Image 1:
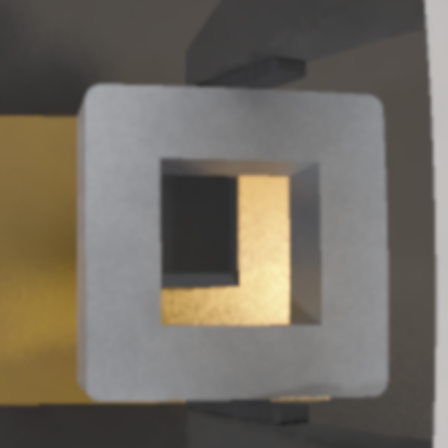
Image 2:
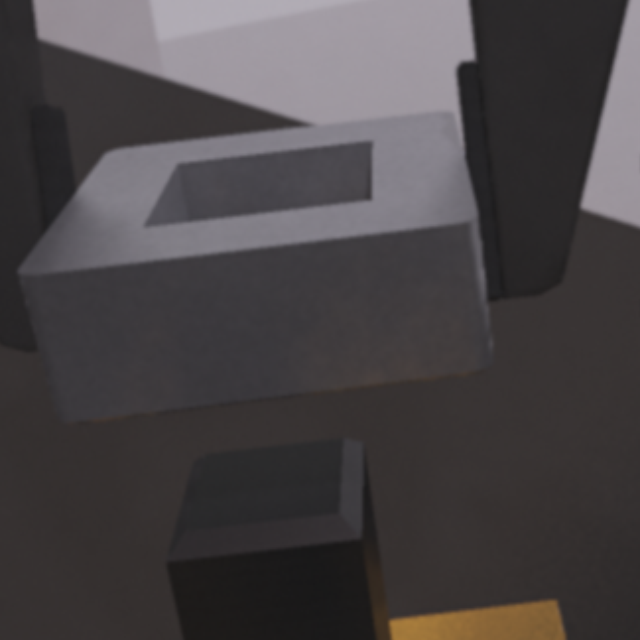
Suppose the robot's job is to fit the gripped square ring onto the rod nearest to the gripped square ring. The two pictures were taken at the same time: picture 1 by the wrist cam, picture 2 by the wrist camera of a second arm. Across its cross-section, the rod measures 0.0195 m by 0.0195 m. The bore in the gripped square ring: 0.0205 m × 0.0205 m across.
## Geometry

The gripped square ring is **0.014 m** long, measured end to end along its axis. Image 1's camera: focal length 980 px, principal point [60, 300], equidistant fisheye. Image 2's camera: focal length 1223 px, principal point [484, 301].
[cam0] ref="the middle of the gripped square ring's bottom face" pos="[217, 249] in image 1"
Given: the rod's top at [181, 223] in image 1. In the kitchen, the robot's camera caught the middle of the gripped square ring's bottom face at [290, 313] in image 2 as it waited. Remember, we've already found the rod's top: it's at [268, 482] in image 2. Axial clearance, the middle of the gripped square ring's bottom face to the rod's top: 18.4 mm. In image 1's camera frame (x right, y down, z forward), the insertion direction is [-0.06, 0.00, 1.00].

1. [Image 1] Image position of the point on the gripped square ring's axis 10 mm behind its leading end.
[234, 244]

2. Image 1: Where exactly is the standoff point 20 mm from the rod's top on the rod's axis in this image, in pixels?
[208, 212]

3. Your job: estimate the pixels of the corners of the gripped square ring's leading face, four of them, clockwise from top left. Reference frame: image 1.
[76, 108], [345, 116], [349, 387], [77, 392]

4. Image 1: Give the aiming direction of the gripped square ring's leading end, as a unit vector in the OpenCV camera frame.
[-0.06, 0.01, 1.00]

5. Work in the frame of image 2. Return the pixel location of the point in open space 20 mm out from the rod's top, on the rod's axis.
[237, 309]

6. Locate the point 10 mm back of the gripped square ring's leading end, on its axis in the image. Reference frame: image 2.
[274, 220]

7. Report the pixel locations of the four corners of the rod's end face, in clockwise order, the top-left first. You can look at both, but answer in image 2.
[205, 453], [343, 437], [339, 513], [185, 531]

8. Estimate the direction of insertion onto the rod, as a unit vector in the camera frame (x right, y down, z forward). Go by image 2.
[0.09, 0.92, 0.39]

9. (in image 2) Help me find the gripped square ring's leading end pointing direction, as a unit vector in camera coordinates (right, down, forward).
[0.10, 0.92, 0.39]

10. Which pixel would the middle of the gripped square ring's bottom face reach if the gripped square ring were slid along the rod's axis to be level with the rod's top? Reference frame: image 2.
[316, 468]

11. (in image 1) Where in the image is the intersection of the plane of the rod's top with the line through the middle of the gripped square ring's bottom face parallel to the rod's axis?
[192, 255]

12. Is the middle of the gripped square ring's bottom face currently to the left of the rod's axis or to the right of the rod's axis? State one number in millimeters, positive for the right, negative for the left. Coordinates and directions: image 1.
1.6

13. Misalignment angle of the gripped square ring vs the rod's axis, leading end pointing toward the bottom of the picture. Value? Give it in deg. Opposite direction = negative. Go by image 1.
1

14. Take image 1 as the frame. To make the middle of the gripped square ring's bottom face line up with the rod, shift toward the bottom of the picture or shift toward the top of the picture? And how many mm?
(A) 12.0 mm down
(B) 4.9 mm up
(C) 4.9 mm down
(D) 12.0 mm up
B

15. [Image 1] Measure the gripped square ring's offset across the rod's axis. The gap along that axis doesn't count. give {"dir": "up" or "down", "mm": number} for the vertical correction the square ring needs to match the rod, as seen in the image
{"dir": "up", "mm": 4.9}

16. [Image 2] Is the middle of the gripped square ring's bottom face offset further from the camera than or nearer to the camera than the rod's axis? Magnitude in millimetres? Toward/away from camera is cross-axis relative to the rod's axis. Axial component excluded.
further, 0.9 mm

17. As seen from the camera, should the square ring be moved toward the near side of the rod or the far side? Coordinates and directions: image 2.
near

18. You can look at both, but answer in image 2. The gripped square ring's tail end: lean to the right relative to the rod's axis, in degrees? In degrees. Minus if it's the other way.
-1
